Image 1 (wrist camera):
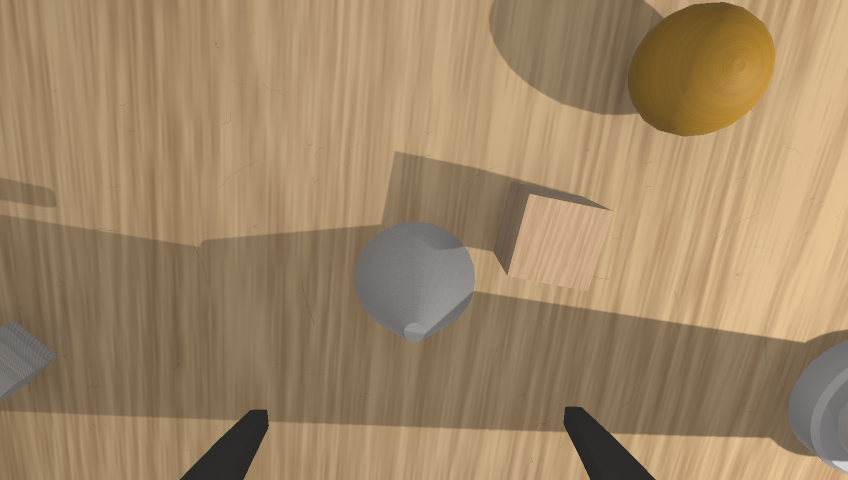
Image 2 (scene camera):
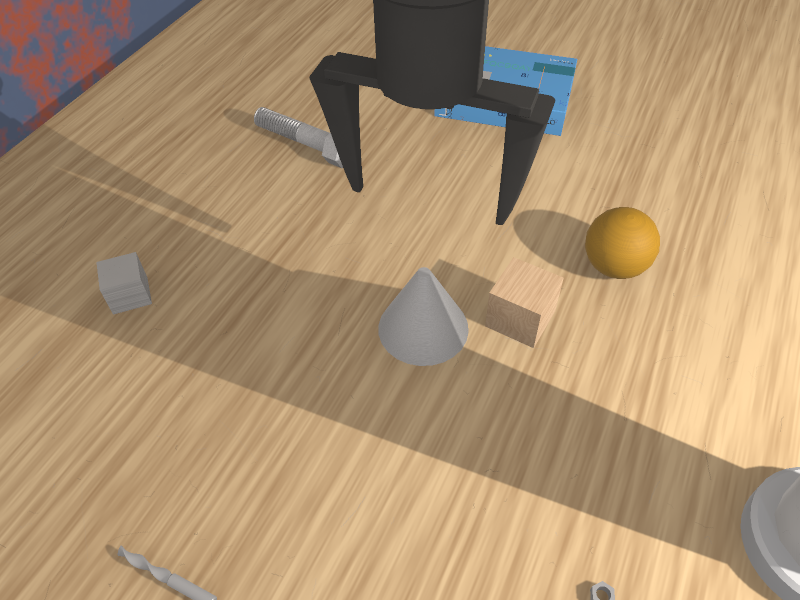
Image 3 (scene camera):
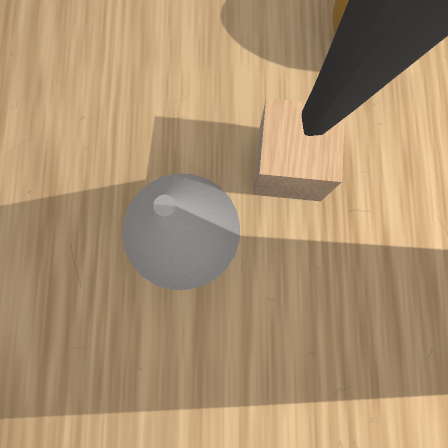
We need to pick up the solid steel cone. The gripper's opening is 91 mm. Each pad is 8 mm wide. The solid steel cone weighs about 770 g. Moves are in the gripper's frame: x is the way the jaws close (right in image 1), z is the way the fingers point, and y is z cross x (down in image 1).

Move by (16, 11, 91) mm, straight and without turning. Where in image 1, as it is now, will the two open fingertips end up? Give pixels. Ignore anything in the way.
(357, 320) and (536, 319)

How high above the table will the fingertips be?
37 mm

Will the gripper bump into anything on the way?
No

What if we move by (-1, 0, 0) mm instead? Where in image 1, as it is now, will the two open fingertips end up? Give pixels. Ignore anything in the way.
(265, 418) and (561, 415)

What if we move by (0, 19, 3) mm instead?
(276, 463) and (555, 459)

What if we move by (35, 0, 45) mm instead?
(389, 346) and (614, 344)
